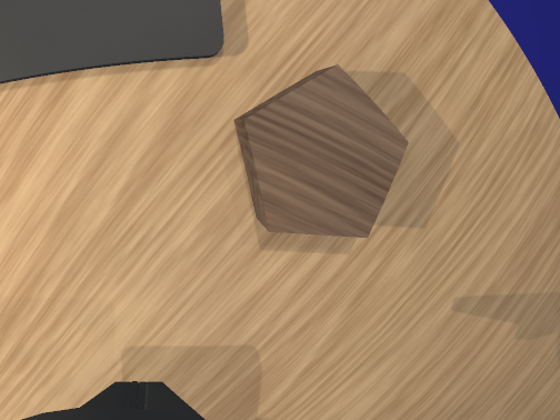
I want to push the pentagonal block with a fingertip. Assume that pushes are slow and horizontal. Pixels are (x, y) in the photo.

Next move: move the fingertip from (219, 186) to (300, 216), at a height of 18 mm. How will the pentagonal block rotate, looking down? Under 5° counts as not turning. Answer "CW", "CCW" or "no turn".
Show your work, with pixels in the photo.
In the photo, it goes mostly right.
The center of mass is at (319, 156).
The push's line passes below the center of mass.
Pushing right, below the center of mass, turns it counterclockwise.
Answer: CCW
